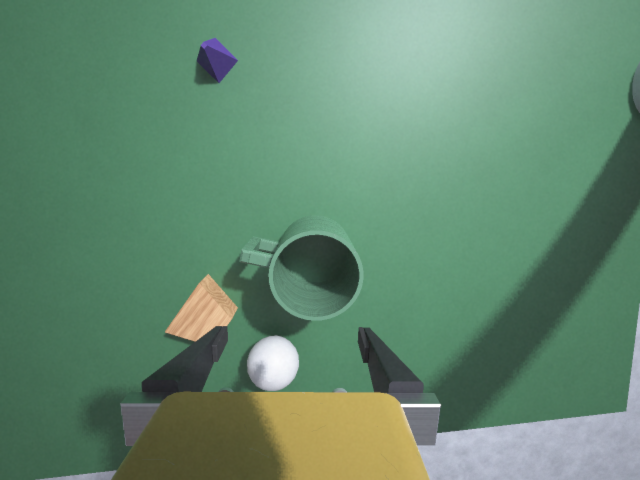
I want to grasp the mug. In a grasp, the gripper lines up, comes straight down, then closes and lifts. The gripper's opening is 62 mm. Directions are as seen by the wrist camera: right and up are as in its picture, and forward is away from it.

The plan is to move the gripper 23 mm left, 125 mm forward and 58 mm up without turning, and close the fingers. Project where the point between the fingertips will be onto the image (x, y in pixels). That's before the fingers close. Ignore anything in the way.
(279, 224)

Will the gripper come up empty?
Yes.

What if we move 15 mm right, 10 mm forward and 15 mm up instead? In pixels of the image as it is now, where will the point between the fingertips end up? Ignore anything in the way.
(324, 298)

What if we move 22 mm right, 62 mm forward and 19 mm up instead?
(333, 278)
